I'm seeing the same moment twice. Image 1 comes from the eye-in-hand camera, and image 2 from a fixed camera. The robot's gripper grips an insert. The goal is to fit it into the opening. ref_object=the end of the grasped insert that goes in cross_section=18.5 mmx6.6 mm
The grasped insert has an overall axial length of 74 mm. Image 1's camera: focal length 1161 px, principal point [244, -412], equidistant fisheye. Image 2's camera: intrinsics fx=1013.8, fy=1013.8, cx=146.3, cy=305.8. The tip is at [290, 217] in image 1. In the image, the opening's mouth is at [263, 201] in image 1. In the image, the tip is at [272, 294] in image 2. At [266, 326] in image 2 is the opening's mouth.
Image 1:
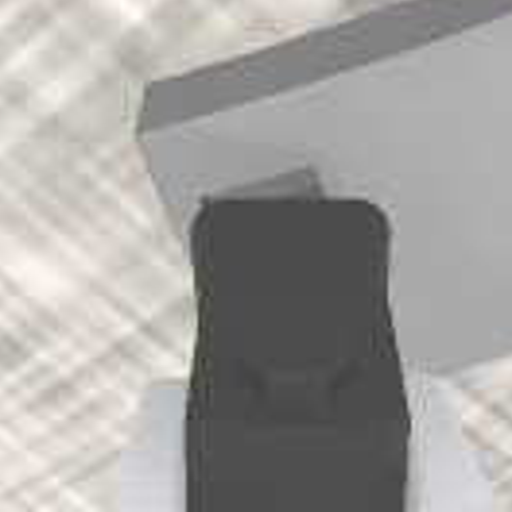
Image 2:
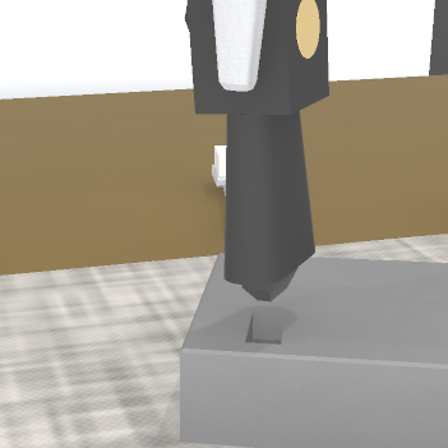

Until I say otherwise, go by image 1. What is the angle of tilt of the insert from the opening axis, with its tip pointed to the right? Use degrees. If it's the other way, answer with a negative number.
1.0

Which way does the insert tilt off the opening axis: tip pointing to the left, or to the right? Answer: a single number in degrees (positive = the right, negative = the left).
1.0

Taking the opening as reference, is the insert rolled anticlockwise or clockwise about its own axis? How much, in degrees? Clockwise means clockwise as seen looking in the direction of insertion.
clockwise, 19.3°
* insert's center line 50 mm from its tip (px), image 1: [293, 384]
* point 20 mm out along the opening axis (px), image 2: [268, 245]
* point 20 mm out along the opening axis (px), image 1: [264, 262]
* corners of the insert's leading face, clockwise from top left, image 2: [257, 300], [273, 286], [287, 288], [270, 301]
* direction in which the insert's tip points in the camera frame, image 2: [0.09, 0.93, 0.35]

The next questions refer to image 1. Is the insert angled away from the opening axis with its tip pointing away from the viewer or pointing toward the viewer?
away

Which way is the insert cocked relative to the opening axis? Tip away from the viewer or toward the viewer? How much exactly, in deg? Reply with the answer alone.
away, 4.0°
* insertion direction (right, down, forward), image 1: [0.01, 0.03, 1.00]
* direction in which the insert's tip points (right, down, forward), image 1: [0.03, 0.10, 1.00]

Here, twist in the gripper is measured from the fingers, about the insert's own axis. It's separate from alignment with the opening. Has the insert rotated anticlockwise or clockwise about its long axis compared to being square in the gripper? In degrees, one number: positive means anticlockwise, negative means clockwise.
-0.1
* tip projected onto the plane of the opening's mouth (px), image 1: [288, 198]
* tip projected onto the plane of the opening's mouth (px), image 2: [271, 320]

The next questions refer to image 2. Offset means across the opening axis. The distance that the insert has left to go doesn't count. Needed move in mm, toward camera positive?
4.0 mm

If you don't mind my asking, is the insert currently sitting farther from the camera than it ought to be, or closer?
farther
